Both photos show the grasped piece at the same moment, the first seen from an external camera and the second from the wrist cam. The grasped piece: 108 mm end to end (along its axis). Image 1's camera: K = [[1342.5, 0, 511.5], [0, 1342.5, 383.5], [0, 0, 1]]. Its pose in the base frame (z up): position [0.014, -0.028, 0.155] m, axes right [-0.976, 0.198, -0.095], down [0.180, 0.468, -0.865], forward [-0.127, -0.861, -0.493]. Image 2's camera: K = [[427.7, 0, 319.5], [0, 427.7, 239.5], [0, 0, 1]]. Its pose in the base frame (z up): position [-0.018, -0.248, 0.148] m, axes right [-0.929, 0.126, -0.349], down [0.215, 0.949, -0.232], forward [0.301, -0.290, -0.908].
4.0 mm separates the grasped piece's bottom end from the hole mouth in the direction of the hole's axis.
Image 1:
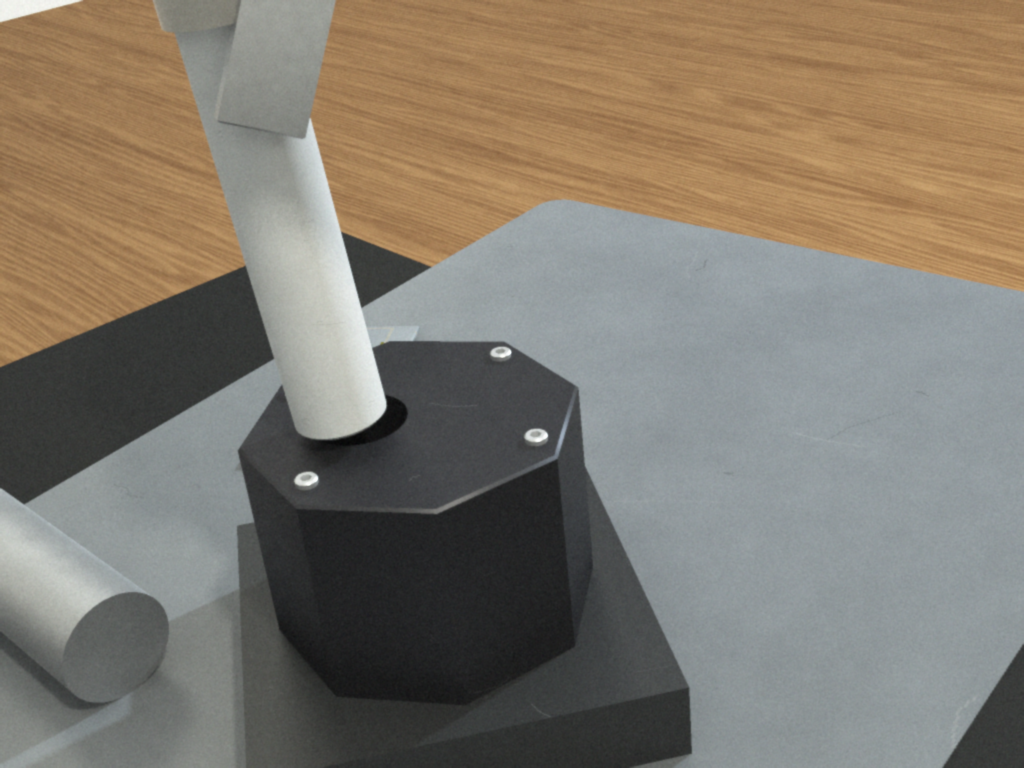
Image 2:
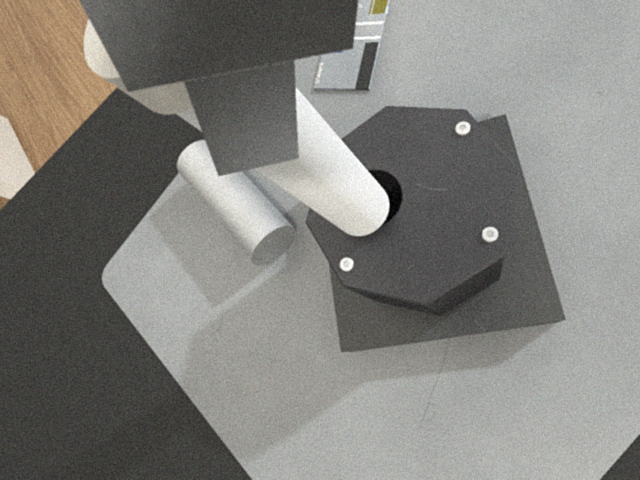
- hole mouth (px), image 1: (358, 418)
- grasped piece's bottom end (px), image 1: (341, 417)
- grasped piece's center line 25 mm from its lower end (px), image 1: (314, 323)
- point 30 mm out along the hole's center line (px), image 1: (338, 307)
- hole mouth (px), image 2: (371, 198)
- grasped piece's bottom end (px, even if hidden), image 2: (362, 209)
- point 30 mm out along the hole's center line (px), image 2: (350, 169)
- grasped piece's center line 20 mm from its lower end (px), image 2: (342, 191)
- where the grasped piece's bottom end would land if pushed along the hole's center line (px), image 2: (364, 212)
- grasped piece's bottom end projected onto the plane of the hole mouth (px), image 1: (344, 432)
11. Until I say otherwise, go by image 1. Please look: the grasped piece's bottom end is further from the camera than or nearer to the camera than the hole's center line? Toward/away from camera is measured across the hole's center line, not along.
nearer
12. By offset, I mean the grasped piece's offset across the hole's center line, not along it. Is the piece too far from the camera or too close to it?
Too close to the camera, by 5.0 mm.
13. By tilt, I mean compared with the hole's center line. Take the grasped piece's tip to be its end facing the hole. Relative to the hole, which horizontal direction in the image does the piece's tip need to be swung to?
Left
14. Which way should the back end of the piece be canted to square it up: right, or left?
It should be canted right.
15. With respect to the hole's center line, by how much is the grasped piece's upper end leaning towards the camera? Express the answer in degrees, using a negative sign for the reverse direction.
-2.2
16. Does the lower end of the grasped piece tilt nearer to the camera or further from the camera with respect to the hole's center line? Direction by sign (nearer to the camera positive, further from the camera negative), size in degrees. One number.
2.2
